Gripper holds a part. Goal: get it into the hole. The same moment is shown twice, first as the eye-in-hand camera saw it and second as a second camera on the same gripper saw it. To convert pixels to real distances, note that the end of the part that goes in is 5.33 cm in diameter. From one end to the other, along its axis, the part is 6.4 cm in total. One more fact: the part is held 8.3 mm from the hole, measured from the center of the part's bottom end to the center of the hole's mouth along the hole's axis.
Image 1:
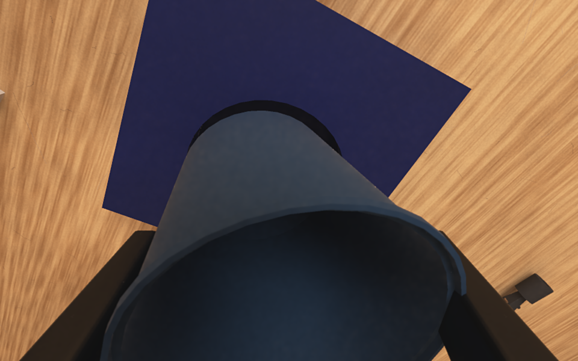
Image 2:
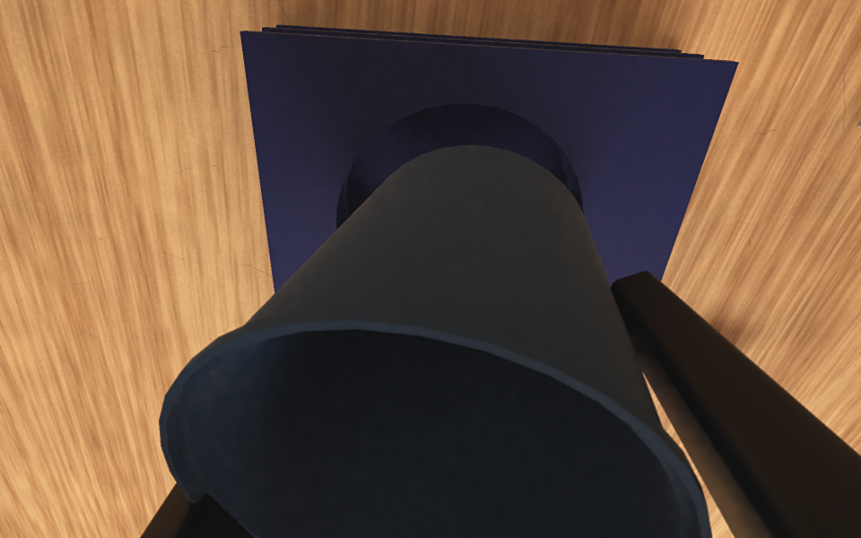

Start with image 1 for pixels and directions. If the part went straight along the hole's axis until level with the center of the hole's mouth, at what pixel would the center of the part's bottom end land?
(260, 171)
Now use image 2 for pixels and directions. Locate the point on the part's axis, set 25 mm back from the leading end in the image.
(457, 322)
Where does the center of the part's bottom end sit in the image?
(472, 254)
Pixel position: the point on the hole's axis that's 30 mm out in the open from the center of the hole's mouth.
(467, 297)
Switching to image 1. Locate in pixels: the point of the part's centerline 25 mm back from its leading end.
(269, 224)
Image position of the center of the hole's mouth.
(265, 178)
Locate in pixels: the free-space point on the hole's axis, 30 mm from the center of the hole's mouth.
(258, 226)
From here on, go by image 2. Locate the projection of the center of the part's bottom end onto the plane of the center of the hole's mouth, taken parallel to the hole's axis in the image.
(469, 238)
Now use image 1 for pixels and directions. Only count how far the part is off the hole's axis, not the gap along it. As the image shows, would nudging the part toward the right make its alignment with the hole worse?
No
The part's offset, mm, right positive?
-2 mm
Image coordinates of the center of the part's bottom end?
(258, 182)
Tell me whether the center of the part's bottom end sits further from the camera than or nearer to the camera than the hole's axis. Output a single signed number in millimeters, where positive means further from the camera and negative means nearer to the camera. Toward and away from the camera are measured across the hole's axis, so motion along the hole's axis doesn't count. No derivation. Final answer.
-3
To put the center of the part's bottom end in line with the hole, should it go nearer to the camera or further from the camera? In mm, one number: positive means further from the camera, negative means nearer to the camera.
3
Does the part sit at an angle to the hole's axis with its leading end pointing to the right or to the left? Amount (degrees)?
12° left
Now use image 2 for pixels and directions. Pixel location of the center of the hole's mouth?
(459, 231)
